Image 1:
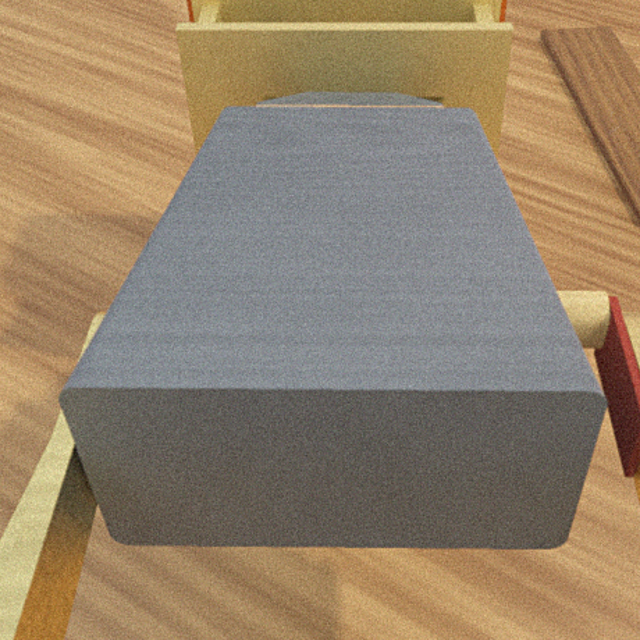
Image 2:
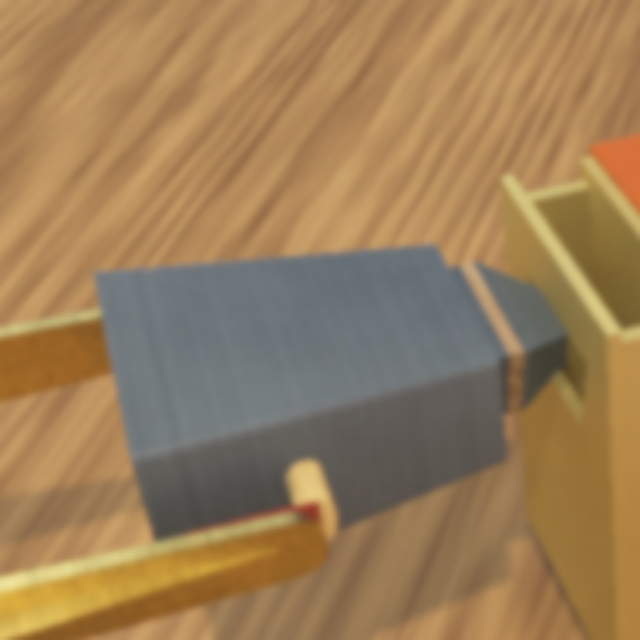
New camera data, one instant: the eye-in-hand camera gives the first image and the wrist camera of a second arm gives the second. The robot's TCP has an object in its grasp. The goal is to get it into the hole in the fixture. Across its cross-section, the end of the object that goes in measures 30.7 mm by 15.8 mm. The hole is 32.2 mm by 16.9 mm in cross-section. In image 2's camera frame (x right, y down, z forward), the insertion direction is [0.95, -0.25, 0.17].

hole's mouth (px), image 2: (557, 354)
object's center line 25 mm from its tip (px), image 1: (347, 198)
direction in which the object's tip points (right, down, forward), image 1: [0.01, -0.69, 0.73]
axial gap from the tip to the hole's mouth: 0 mm
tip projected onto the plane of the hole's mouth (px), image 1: (351, 111)
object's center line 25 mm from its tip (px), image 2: (420, 360)
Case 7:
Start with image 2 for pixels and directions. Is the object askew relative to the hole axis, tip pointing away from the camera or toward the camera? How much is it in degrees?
0.3° toward
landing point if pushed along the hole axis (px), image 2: (555, 328)
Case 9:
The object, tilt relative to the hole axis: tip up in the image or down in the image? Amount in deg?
0.6° down
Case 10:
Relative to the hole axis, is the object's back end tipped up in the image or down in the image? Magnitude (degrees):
0.6° up
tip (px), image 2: (554, 329)
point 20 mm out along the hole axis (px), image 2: (453, 380)
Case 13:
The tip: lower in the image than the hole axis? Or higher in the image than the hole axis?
higher
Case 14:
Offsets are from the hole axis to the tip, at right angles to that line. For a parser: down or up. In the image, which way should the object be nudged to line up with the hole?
down
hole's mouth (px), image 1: (353, 136)
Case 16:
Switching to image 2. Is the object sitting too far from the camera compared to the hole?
No
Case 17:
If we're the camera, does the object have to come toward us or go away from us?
away from us
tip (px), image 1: (351, 111)
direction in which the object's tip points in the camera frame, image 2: [0.96, -0.24, 0.16]
